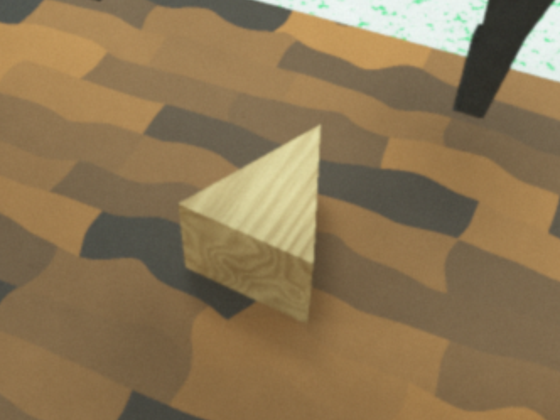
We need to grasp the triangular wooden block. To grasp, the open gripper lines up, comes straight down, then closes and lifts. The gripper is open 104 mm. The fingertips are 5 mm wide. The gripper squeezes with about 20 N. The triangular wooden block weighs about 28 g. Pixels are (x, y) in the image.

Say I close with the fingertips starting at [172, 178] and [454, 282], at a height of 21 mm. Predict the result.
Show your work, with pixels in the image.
Way in: clear.
The fingers overlap it by 15 mm from their tips.
Width at the pads: 29 mm
Once gripped, the pads press on it about 25° from head-on.
Weight: about 28 g
Center of mass: [270, 227], 3 mm horizontally from the middle of where it's gripped
The pads can hold that.
Answer: It's held firmly, and lifts cleanly.
